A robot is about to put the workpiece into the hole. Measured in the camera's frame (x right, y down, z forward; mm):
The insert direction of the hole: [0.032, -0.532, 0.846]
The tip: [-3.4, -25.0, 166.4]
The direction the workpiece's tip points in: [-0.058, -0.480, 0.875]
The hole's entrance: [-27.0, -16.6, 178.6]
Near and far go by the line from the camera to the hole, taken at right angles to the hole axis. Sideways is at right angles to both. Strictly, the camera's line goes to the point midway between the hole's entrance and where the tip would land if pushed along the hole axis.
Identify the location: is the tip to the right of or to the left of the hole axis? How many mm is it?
19.4 mm right
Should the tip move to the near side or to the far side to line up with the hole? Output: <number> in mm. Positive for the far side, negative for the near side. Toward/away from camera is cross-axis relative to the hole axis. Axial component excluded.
19.4
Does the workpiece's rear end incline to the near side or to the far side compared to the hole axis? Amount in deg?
5 degrees to the near side
